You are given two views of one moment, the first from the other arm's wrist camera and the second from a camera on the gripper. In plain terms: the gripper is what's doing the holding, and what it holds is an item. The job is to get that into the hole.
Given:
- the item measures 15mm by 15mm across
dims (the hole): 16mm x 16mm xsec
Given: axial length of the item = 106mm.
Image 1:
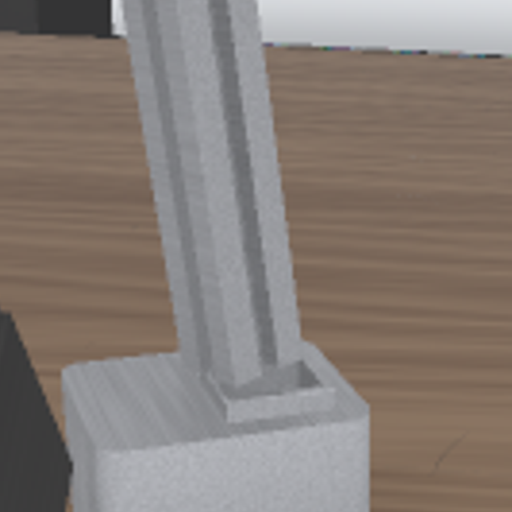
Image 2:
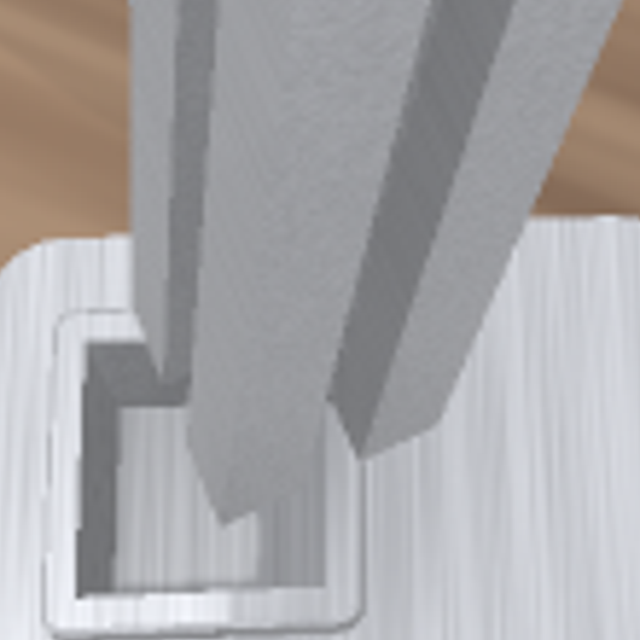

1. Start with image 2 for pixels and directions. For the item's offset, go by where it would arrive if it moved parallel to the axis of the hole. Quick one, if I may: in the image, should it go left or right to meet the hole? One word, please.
left

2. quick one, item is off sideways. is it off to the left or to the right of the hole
to the right

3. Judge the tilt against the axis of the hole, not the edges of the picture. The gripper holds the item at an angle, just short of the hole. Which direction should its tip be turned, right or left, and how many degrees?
Right, 6.3 degrees

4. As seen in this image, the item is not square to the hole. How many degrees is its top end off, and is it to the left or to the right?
6.3 degrees, to the right

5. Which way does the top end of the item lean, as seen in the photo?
Right

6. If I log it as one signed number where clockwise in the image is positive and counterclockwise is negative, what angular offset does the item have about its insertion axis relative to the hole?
-23.1°

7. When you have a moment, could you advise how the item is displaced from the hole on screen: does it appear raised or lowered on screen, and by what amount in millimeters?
Raised, 5.0 mm

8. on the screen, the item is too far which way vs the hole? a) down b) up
b
